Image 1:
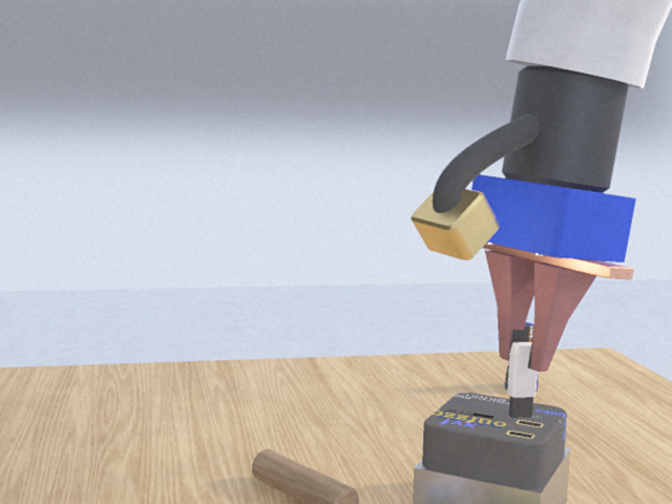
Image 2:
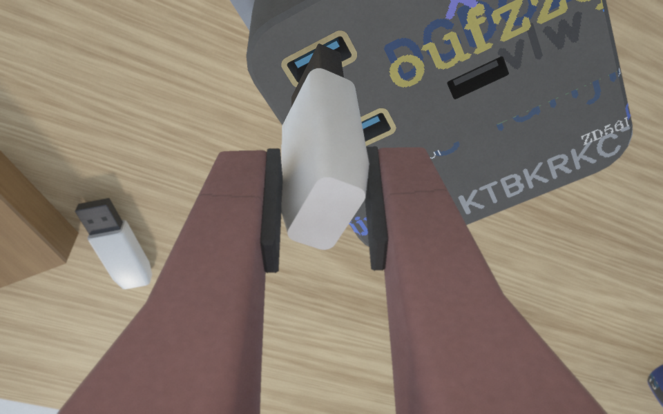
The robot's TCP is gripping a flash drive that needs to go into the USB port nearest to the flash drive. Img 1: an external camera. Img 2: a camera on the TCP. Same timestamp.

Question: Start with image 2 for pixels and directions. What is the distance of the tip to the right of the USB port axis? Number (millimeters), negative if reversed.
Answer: -1

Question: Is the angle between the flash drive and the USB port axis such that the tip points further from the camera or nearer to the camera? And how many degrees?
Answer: 0°

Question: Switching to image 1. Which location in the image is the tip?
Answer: (520, 416)

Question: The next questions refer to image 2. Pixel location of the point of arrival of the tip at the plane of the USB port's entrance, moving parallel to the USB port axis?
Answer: (313, 49)

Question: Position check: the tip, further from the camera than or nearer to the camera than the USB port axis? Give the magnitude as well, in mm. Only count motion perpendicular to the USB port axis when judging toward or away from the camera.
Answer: nearer, 2 mm

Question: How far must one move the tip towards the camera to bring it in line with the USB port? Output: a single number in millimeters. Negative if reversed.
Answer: -2

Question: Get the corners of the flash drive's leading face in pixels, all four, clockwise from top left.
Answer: (318, 42), (340, 52), (312, 105), (290, 97)

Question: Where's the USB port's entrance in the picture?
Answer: (319, 59)

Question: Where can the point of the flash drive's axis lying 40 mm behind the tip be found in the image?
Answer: (325, 213)

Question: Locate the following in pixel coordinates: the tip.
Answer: (315, 75)

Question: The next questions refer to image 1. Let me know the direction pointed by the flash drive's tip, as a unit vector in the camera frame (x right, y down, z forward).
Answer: [-0.02, 0.99, 0.17]

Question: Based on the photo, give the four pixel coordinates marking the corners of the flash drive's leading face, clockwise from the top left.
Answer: (508, 415), (529, 414), (532, 417), (511, 418)

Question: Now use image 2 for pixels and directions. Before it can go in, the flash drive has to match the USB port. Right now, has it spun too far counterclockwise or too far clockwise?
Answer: counterclockwise

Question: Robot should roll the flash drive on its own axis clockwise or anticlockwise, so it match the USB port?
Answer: clockwise

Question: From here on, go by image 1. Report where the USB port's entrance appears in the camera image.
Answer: (520, 434)

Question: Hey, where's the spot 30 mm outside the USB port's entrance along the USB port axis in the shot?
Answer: (523, 381)

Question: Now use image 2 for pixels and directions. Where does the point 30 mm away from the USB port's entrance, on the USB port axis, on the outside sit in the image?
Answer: (326, 140)

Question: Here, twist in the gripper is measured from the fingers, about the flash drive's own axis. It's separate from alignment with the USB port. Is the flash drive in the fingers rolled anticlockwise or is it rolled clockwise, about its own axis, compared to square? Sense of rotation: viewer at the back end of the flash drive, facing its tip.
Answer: clockwise

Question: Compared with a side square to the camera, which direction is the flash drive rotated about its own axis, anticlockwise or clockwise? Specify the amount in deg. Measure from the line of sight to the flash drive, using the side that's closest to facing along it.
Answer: clockwise, 29°

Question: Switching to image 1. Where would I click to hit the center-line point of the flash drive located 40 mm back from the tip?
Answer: (524, 344)

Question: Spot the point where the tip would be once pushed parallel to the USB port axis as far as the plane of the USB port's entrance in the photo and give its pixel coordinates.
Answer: (519, 436)
